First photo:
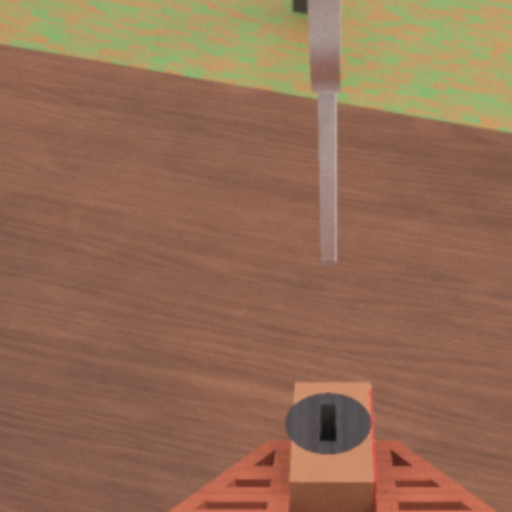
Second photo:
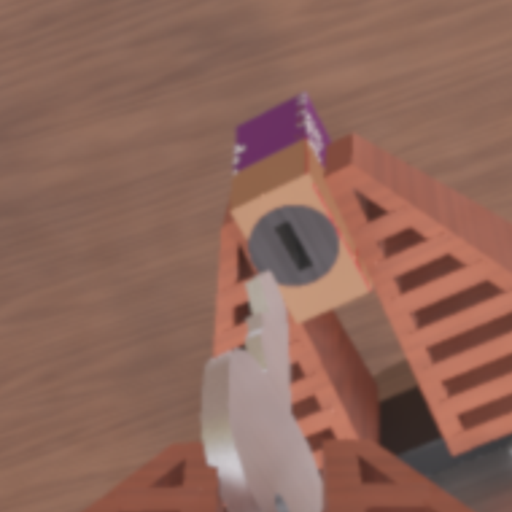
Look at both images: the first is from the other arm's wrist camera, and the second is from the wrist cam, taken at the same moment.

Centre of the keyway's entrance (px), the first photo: [328, 422]
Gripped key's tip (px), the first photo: [329, 262]
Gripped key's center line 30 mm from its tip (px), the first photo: [327, 34]
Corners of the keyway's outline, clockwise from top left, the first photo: [320, 404], [336, 404], [336, 441], [319, 441]
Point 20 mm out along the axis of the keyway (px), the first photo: [327, 321]
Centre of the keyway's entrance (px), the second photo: [293, 246]
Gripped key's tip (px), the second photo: [266, 280]
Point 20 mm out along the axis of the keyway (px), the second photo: [295, 316]
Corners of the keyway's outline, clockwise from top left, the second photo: [273, 227], [288, 220], [314, 264], [298, 271]
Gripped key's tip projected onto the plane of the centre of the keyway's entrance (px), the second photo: [267, 198]
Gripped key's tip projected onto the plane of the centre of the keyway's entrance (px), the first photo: [329, 385]
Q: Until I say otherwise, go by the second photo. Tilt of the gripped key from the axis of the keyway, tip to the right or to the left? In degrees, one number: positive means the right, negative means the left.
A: -1
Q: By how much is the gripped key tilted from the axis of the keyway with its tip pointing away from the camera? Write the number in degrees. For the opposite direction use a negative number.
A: -2
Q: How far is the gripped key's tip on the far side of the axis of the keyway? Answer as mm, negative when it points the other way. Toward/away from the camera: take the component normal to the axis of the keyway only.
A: -7.9
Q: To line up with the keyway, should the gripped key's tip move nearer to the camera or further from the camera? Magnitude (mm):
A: Further, 7.9 mm
